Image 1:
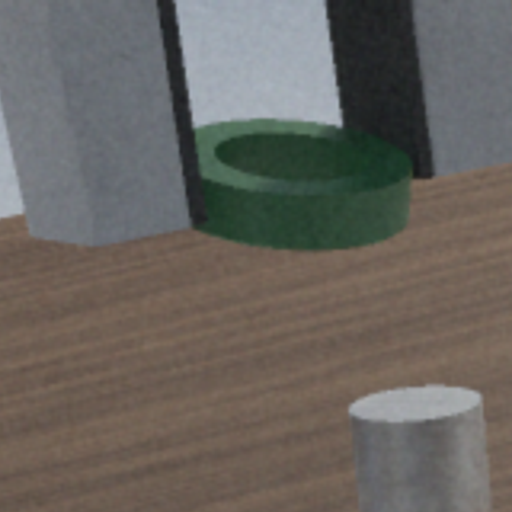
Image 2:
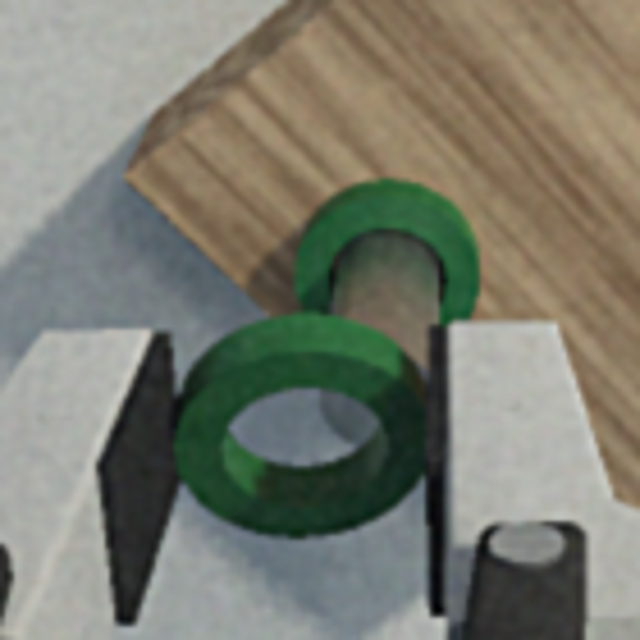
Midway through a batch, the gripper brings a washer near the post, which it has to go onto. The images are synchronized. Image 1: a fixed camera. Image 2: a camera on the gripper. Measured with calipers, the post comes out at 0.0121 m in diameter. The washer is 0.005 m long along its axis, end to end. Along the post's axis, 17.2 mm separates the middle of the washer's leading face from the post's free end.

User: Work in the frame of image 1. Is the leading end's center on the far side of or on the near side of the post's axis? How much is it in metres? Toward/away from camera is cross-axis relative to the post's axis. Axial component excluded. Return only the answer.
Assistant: Far side, 0.007 m

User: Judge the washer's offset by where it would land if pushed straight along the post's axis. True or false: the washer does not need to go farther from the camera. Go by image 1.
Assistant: True
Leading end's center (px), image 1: (288, 212)
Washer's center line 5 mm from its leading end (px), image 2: (305, 447)

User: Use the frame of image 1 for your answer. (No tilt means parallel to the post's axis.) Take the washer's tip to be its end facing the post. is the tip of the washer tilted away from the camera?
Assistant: yes

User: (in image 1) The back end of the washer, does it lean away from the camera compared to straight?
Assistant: No
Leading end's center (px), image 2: (304, 408)
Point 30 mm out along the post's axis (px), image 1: (382, 77)
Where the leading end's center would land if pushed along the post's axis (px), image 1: (307, 395)

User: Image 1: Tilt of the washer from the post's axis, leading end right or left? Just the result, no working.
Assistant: Left

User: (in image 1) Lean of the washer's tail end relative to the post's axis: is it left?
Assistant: No
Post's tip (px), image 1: (415, 403)
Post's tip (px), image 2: (379, 401)
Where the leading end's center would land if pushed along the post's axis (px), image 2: (318, 314)
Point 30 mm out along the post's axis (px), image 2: (364, 592)

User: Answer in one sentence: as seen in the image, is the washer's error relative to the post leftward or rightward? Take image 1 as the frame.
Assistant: Its error is leftward.

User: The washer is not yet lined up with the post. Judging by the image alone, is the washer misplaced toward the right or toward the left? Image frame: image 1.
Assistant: Toward the left
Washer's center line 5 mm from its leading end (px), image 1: (291, 159)
